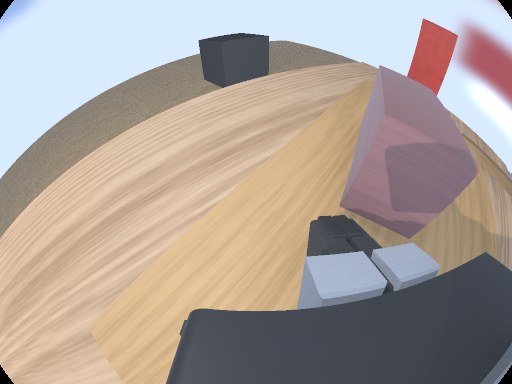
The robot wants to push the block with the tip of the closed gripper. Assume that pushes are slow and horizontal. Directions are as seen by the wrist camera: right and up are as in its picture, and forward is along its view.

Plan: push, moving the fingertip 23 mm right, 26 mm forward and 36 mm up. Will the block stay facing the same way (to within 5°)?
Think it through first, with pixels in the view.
The push goes from (328, 238) to (345, 176).
In the view, it goes mostly up.
The center of mass is at (400, 134). Projected to the push's height, it's at (389, 155).
The push's line passes left of the center of mass.
Pushing up, left of the center of mass, turns it clockwise.
Answer: No

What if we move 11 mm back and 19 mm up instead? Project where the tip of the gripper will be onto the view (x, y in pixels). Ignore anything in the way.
(338, 205)

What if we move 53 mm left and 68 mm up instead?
(230, 111)

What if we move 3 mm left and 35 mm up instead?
(324, 172)
